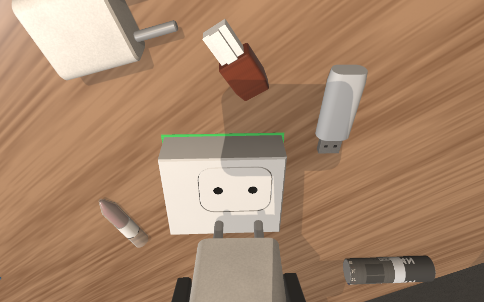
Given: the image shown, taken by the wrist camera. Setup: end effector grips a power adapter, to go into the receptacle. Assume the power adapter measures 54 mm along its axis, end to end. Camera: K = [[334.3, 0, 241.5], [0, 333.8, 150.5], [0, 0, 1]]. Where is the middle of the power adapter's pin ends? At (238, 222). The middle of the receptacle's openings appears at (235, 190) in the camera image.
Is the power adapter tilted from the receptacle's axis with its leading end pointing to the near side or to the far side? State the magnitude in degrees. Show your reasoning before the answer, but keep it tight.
If it were straight, the power adapter would be seen about 47° from end-on
It's seen about 42° from end-on
Its tail end leans 47 - 42 = 5° to the near side, so its leading end points to the far side
=> 5 degrees to the far side
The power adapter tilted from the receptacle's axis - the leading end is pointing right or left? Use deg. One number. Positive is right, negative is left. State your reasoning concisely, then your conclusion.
Leading end at (238, 222)
30 mm back along its center line: (238, 273)
If it were straight, that would be at (240, 276)
The difference has a component of 2.4 px left
At about 2.43 px/mm, that's 2.4 / 2.43 = 1.0 mm
Its tail end leans asin(1.0 / 30) = 2° that way, so its leading end points right
=> +2
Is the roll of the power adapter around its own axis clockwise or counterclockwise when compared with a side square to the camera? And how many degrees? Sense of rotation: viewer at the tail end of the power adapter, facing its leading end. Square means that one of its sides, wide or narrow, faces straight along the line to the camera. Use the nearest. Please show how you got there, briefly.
Across its leading end, its midline runs from (214, 223) to (262, 222)
Square to the camera, that would run from (214, 222) to (262, 223)
So it's rolled about 1° counterclockwise
=> 1 degree counterclockwise
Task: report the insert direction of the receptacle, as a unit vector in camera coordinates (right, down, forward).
[-0.04, -0.56, 0.82]
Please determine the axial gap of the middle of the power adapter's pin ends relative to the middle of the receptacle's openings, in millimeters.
24.4
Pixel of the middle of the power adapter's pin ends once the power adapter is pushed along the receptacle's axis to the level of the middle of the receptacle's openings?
(237, 189)
